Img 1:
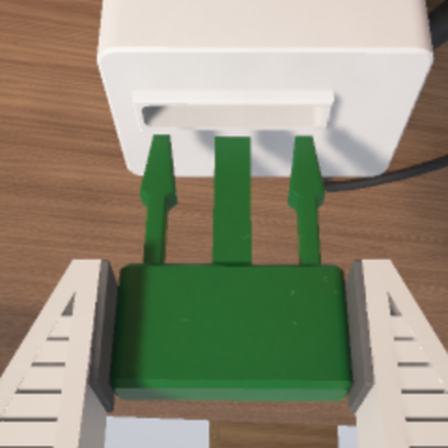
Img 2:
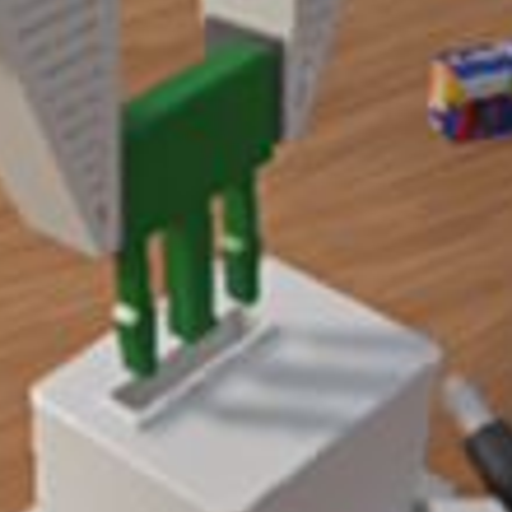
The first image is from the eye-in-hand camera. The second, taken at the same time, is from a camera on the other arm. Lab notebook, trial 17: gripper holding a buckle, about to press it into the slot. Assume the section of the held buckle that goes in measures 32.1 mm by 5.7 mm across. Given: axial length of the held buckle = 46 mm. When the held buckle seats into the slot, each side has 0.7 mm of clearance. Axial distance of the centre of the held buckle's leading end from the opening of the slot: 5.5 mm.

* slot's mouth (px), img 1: [233, 116]
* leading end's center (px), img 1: [232, 143]
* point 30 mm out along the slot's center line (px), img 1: [232, 268]
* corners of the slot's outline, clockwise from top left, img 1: [140, 105], [325, 106], [321, 127], [144, 126]
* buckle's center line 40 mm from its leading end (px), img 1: [231, 355]
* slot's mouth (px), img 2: [189, 357]
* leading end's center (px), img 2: [192, 333]
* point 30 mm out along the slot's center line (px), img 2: [194, 211]
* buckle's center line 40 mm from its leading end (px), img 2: [180, 120]
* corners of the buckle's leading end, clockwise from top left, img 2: [120, 368], [235, 288], [261, 299], [146, 381]
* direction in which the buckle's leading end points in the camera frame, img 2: [0.09, 0.80, 0.60]
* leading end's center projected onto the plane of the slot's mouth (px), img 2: [191, 358]
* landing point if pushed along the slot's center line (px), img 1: [232, 118]

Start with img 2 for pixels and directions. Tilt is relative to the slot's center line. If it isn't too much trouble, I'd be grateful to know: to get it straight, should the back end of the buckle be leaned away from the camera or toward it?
Toward

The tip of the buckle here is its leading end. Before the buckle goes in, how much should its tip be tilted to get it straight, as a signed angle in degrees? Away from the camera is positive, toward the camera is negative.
+3°

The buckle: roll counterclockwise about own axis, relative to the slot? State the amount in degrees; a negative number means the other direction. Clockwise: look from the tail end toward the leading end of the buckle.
0

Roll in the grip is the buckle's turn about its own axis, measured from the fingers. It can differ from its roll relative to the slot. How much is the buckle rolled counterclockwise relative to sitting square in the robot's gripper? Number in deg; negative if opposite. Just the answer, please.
0
